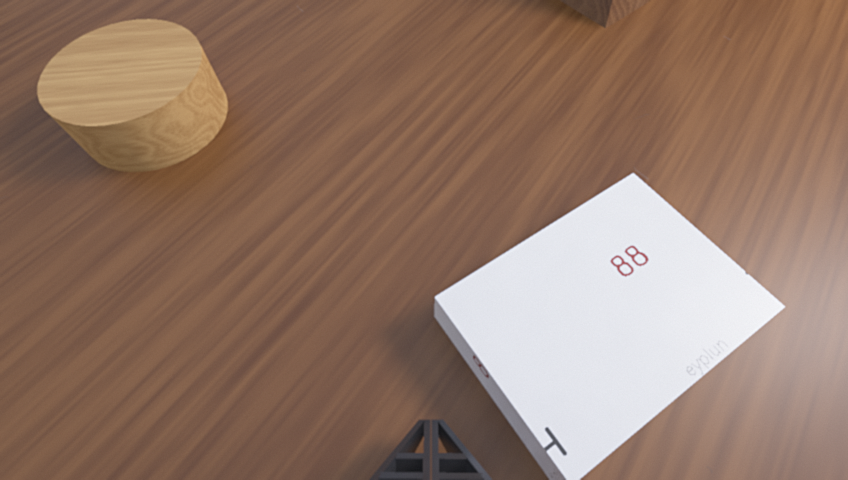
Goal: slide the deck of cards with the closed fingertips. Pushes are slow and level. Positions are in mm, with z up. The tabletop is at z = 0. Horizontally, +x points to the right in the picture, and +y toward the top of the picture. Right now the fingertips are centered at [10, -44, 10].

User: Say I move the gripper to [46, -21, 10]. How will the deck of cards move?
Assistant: It slides along with almost no turn.
